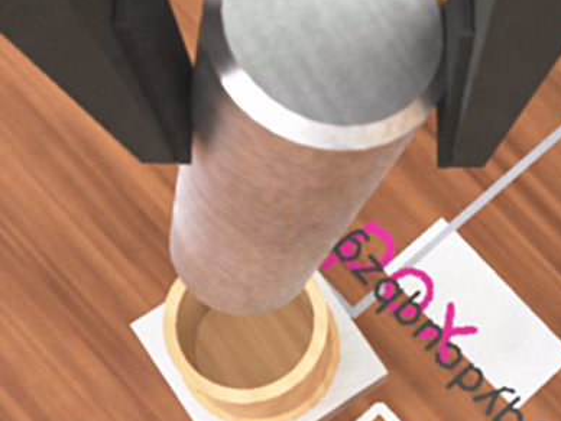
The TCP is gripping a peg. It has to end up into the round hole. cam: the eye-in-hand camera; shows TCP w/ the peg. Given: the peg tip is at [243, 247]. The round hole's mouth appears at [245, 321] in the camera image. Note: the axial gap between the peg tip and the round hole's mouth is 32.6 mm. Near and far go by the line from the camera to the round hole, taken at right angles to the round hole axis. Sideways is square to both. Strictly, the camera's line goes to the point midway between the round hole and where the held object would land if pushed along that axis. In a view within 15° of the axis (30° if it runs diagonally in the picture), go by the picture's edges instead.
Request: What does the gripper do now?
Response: Tilt the peg's rear end 11° to the left and 7° away from the viewer, pivoting on its tip. Move the peg 6.4 mm to the left and 5.7 mm toward the viewer. Then push it straight in.
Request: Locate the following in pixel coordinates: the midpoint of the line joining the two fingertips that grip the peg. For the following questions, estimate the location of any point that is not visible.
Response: [316, 120]
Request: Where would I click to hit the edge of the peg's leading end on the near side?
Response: [268, 303]
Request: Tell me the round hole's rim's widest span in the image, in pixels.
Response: 140
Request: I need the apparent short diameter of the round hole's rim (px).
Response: 133
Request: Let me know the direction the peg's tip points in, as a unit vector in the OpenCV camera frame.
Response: [-0.30, 0.17, 0.94]
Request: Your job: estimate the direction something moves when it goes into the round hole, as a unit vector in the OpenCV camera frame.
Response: [-0.08, 0.21, 0.97]
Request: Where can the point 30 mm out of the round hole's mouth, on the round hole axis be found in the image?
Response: [227, 288]
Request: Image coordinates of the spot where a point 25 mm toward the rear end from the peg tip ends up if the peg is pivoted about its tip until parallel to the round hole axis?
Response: [226, 206]
